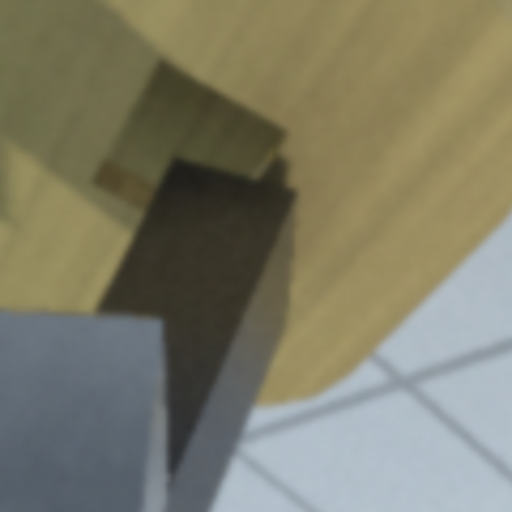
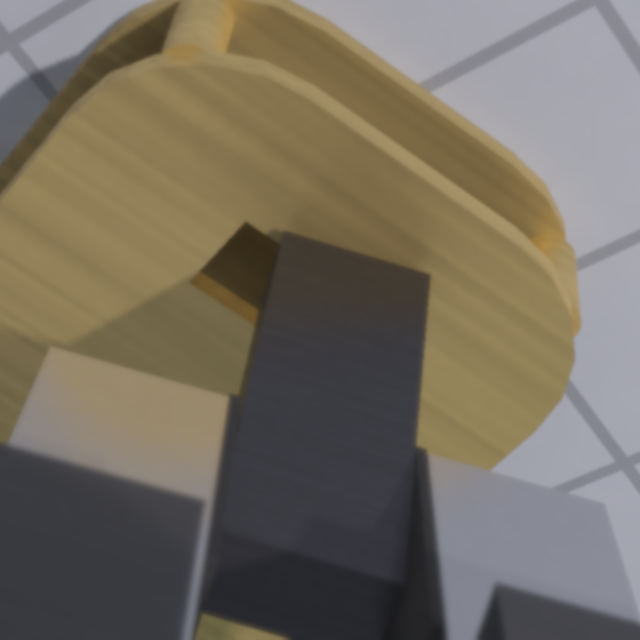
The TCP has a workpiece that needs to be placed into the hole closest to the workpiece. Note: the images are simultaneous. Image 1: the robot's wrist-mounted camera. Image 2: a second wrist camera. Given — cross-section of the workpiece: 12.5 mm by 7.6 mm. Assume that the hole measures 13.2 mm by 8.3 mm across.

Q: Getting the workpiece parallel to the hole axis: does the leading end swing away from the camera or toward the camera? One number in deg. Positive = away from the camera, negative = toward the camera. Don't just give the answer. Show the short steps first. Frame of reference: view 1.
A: If it were straight, the workpiece would be seen about 53° from end-on
It's seen about 52° from end-on
Its tail end leans 53 - 52 = 1° toward the camera, so its leading end points away from the camera
Answer: -1
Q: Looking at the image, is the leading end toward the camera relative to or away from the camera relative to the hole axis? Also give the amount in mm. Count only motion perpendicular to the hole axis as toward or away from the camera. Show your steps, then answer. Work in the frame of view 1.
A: View 1: leading end at (233, 244), hole at (185, 158)
View 2: leading end at (344, 287), hole at (280, 294)
Let g be the gap along the axis, d the offset away from view 1's camera, and s the offset to the right in view 1
s ≈ 4.7 mm
In view 1 it looks 3.3 mm out along the axis: 0.78 g + 0.63 d - 0.02 s = 3.3
In view 2 it looks 5.2 mm across the axis (right is positive): 0.92 d + 0.39 s = 5.2
Solving: g = 1.4 mm, d = 3.7 mm
Answer: away, 3.7 mm
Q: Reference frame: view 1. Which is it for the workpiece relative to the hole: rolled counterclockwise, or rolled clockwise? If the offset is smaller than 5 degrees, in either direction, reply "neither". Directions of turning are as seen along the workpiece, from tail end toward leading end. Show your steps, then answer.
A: Across its leading end, its midline runs from (173, 227) to (293, 260)
Matched to the hole, that would run from (178, 213) to (287, 274)
So it's rolled about 22° counterclockwise
Answer: counterclockwise
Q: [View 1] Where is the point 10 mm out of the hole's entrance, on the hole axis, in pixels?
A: (122, 285)
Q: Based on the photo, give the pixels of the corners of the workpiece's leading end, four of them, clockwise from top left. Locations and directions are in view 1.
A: (173, 155), (298, 190), (287, 324), (174, 292)
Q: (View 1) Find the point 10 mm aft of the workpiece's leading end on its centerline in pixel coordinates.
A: (175, 370)
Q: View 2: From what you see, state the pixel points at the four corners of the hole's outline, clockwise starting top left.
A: (245, 220), (372, 306), (312, 364), (188, 282)
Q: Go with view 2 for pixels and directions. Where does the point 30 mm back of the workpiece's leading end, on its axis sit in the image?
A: (300, 556)
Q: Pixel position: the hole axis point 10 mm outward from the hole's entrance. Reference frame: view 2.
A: (266, 371)
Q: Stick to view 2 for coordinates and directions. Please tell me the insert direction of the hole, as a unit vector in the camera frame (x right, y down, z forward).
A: [0.11, -0.48, 0.87]
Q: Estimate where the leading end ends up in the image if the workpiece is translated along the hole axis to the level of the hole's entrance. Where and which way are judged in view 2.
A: (346, 277)
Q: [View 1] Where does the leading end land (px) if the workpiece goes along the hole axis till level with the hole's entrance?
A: (240, 227)
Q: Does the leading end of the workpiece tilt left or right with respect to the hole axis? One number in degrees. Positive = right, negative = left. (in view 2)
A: +1
